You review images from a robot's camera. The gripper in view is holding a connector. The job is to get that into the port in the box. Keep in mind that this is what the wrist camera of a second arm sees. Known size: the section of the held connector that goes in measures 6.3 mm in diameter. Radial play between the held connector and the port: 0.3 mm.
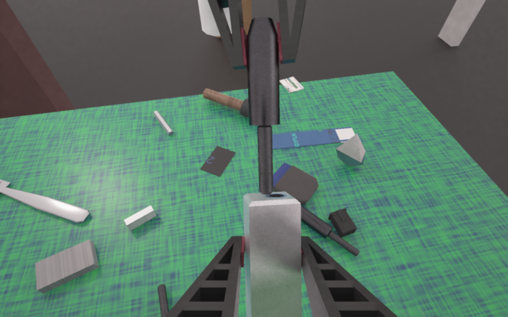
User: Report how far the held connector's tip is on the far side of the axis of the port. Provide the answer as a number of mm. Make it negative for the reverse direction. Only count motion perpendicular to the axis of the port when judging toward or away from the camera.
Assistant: -1.8
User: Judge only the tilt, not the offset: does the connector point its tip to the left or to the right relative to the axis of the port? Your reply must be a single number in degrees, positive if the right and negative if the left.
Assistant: 0
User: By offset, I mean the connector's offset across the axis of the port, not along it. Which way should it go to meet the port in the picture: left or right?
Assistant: Right
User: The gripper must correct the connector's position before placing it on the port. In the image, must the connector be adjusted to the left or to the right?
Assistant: To the right
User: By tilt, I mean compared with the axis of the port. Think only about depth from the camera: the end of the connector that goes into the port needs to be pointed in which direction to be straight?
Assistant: Toward the camera
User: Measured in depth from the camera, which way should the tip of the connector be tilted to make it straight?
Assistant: Toward the camera
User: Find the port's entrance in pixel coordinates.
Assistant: [276, 195]
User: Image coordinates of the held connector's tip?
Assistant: [266, 193]
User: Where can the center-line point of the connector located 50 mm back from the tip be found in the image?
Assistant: [263, 75]
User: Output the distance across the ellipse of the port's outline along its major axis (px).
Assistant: 16 px
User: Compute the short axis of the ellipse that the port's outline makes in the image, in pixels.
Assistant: 3 px
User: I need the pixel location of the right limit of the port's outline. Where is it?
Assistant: [284, 195]
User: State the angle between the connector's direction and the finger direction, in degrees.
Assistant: 5°
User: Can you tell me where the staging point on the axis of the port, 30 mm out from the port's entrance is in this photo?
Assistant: [275, 128]
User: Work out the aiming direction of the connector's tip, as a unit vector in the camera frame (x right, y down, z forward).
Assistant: [0.03, 0.98, 0.17]
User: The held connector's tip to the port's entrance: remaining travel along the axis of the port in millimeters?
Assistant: 1.5 mm
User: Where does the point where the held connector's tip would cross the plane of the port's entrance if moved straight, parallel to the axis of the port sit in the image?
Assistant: [266, 196]
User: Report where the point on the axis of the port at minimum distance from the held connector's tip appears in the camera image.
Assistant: [276, 192]
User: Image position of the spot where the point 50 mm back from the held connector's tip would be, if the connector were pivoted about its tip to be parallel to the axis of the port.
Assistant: [263, 77]
